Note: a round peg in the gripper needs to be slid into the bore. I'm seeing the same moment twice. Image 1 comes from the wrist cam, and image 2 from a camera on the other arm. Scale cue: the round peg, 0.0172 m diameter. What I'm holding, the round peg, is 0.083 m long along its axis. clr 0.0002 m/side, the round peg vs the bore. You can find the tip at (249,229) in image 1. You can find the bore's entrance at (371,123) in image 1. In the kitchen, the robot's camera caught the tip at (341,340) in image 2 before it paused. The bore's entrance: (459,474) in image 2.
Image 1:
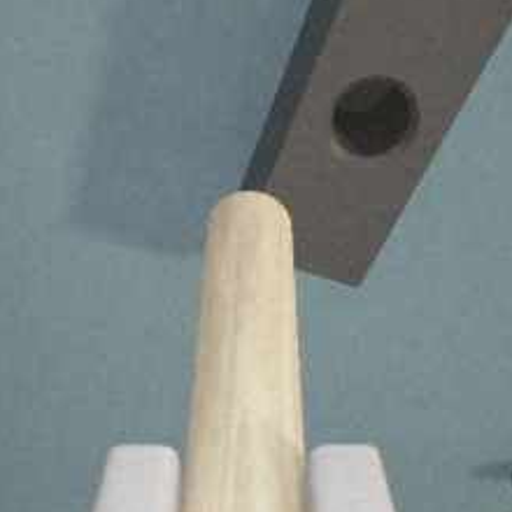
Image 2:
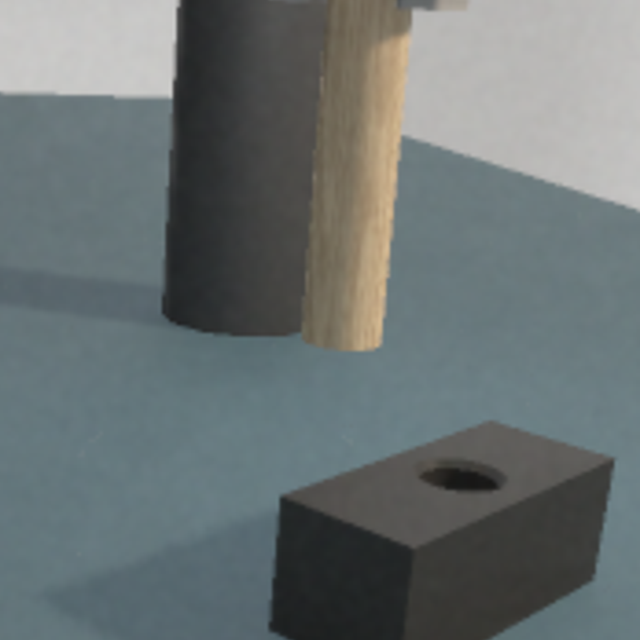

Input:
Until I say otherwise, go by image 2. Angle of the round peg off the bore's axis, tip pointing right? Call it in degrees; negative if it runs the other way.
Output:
1
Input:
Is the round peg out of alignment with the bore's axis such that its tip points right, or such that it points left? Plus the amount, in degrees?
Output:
Right, 1 deg
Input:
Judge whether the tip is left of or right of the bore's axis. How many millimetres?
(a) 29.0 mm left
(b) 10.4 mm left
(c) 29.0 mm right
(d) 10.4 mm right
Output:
a
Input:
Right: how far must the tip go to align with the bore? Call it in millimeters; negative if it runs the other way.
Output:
29.0
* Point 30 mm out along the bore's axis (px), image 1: (390,192)
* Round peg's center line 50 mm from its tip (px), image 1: (246,401)
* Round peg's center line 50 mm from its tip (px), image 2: (361,105)
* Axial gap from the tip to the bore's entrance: 28.6 mm
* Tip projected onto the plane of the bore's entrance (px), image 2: (328,462)
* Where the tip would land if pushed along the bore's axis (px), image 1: (248,162)
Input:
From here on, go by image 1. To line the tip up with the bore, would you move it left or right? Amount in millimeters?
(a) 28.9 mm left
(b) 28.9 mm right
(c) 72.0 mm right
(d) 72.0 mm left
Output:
b
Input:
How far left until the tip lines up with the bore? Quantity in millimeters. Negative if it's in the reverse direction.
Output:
-28.9
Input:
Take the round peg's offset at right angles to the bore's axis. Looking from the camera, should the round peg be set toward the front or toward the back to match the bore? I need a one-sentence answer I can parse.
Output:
It should be set toward the front.
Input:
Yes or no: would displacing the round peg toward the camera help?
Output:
Yes
